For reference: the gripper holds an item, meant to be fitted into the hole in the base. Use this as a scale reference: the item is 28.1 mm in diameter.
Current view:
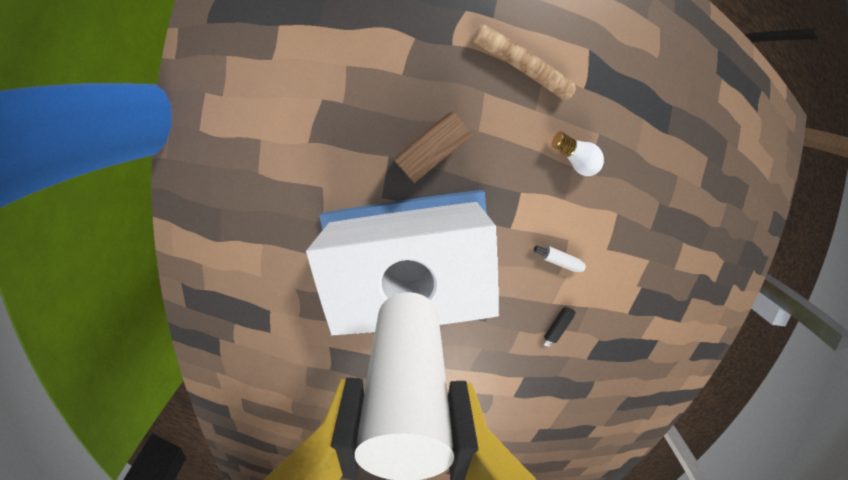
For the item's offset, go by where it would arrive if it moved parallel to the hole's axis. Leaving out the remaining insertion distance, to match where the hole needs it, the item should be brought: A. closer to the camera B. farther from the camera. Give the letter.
B

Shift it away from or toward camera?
Away

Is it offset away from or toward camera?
Toward
